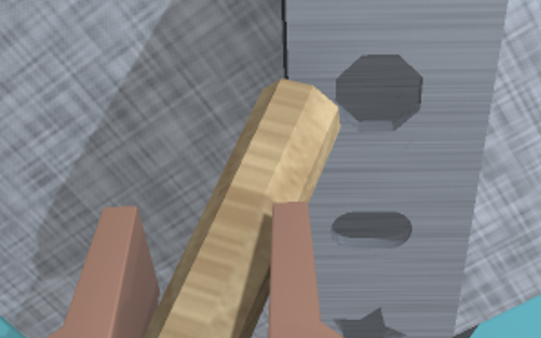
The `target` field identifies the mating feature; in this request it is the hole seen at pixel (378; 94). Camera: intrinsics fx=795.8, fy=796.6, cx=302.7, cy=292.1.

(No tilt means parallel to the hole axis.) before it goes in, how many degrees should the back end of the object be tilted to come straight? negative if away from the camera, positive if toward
+22°
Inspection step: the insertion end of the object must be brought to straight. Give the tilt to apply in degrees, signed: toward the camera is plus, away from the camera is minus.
-22°
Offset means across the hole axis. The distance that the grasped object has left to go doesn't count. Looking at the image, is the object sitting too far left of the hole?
Yes
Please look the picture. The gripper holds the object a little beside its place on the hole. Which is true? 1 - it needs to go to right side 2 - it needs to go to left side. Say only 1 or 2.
1
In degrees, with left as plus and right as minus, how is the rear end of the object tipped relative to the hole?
+22°
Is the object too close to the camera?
Yes.
